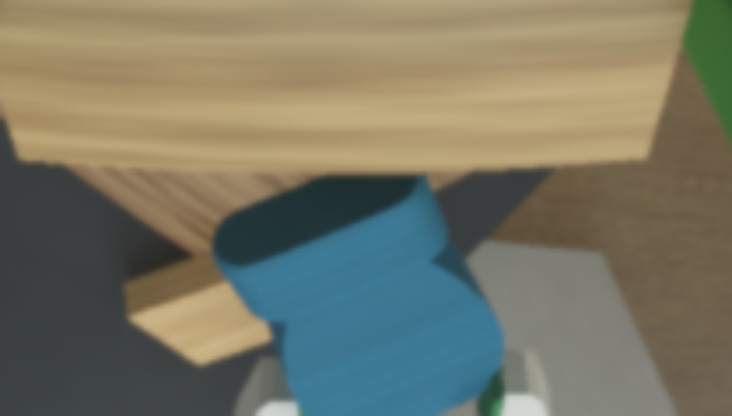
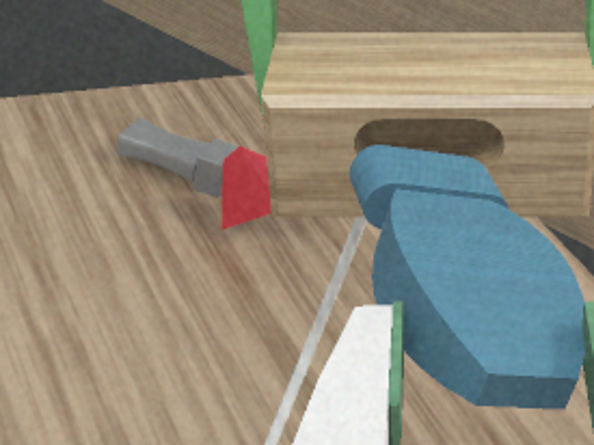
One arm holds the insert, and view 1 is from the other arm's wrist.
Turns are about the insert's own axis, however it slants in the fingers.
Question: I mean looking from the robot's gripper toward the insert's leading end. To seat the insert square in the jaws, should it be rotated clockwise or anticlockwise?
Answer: Anticlockwise
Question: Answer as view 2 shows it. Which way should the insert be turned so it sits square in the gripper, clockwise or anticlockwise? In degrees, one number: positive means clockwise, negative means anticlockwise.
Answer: -18
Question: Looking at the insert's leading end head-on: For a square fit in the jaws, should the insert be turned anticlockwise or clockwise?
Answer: Clockwise
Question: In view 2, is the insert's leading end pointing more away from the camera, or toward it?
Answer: Away
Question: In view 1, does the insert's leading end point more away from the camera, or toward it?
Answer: Toward
